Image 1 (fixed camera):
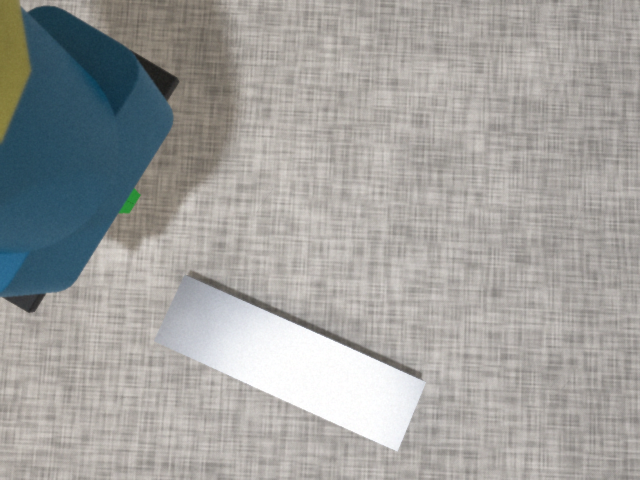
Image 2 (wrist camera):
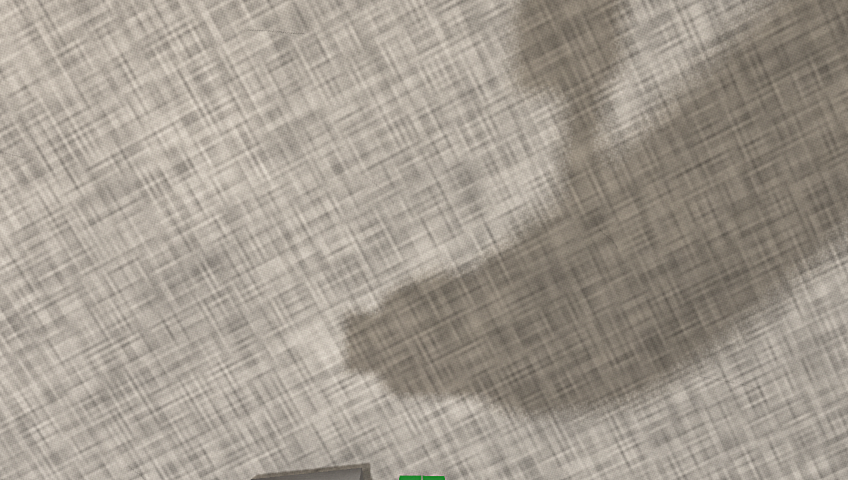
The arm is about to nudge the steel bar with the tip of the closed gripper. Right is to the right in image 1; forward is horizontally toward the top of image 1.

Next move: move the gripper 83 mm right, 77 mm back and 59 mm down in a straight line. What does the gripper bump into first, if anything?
The steel bar
